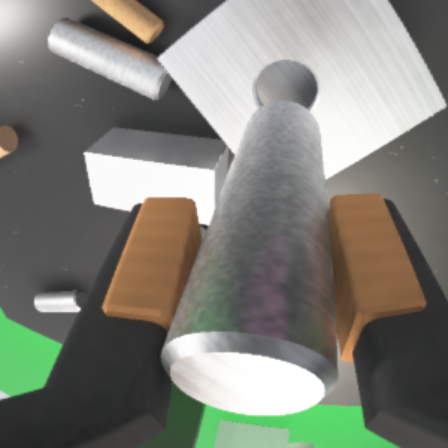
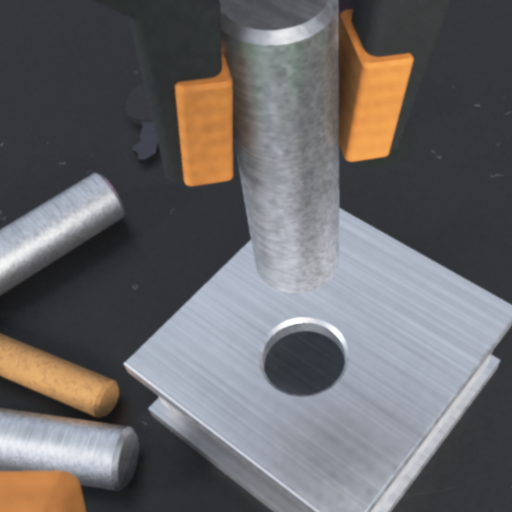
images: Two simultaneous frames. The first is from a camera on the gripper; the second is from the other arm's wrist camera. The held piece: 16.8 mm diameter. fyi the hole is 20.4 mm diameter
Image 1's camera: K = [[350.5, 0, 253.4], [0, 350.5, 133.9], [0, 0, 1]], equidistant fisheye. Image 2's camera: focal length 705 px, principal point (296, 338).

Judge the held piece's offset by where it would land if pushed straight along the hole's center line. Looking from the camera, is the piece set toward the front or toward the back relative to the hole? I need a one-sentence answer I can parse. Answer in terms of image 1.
It is set toward the front.
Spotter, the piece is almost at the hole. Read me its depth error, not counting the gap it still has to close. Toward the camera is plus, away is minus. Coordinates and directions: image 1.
+1 mm
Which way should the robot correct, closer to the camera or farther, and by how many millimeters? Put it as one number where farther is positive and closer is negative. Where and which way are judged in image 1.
+1 mm
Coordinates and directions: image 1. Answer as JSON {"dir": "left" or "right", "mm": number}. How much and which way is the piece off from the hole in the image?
{"dir": "right", "mm": 1}
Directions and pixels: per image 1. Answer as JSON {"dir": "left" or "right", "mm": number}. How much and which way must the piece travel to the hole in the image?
{"dir": "left", "mm": 1}
